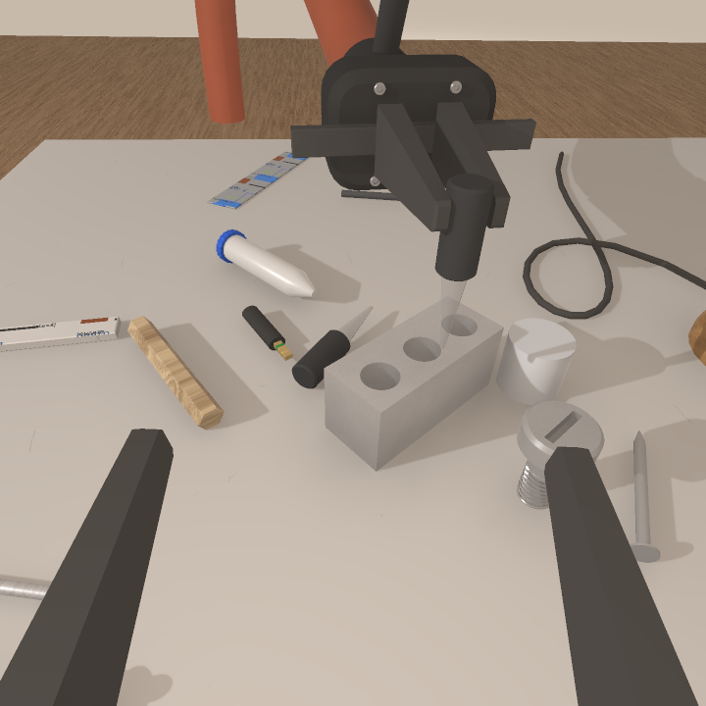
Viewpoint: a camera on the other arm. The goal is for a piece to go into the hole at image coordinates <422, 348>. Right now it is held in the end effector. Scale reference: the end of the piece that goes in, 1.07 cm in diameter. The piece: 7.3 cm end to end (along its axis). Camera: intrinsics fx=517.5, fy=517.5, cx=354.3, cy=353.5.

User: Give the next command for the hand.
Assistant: Shift the piece 9 mm to the left and 10 mm away from the viewer. Then slide it straight in.
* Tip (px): (442, 347)
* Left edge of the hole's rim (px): (403, 346)
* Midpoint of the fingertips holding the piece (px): (471, 216)
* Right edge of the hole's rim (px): (441, 351)
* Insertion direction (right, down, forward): [-0.02, 0.75, 0.66]
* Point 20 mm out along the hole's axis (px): (427, 314)
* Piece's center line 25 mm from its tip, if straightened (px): (450, 299)
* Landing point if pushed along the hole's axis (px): (438, 366)
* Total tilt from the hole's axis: 0°
